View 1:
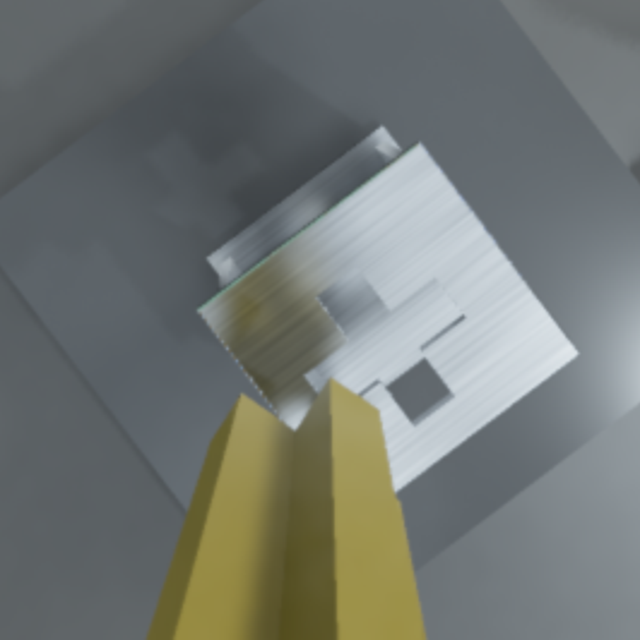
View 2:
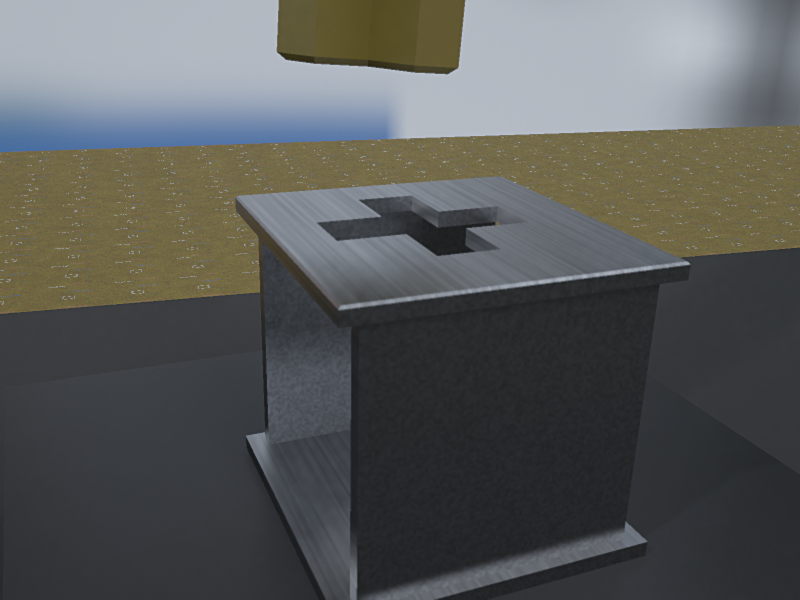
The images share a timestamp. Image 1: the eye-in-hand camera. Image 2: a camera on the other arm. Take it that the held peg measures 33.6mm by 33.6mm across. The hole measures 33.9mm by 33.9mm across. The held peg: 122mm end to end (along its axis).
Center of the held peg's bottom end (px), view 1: (304, 468)
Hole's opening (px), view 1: (385, 346)
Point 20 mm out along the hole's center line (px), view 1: (402, 381)
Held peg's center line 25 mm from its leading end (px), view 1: (301, 534)
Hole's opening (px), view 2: (423, 222)
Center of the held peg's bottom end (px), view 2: (370, 65)
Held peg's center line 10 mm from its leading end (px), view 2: (374, 7)
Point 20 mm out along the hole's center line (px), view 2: (427, 100)
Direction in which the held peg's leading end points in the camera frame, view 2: [-0.08, 0.95, 0.29]
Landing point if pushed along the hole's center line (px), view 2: (368, 189)
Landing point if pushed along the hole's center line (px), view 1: (296, 418)
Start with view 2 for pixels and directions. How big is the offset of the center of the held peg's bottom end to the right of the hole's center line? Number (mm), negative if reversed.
-10
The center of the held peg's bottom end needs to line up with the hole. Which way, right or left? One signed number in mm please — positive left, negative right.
-10
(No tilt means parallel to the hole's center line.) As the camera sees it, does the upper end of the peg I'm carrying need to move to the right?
No
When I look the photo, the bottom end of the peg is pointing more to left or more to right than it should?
left
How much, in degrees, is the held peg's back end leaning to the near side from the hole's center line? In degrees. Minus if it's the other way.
-4
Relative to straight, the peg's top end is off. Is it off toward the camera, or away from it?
away
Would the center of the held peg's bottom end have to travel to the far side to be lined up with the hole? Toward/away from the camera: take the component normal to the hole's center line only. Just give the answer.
No
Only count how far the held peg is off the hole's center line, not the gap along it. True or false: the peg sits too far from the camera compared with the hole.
True
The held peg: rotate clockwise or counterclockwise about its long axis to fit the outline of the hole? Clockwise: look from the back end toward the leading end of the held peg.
Clockwise
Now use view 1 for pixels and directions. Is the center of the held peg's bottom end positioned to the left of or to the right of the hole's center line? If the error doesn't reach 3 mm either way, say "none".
Left
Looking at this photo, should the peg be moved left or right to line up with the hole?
It should be moved right.
